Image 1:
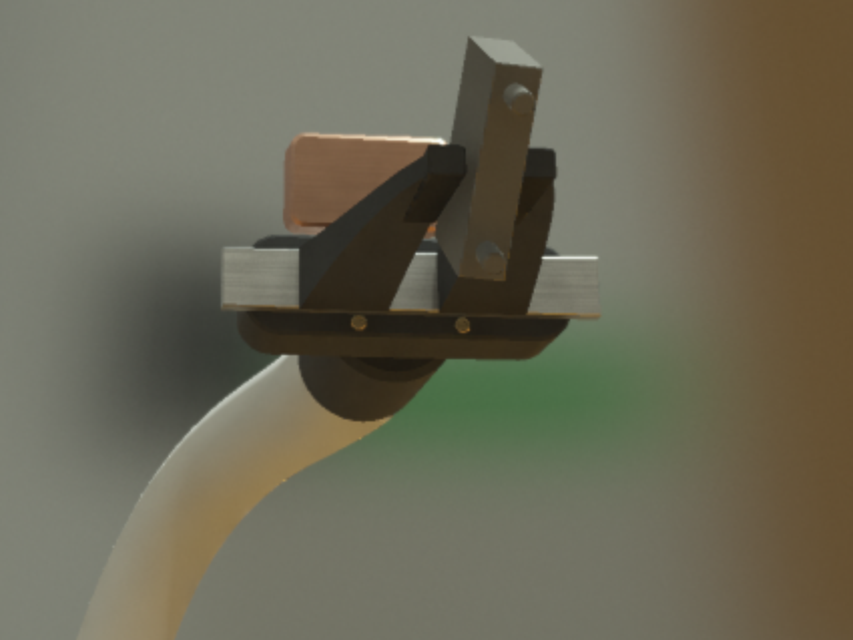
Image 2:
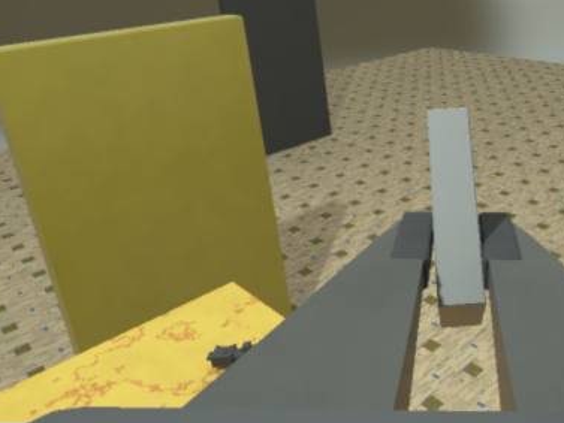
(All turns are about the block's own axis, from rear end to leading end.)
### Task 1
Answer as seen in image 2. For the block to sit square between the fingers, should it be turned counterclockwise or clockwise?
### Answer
Clockwise
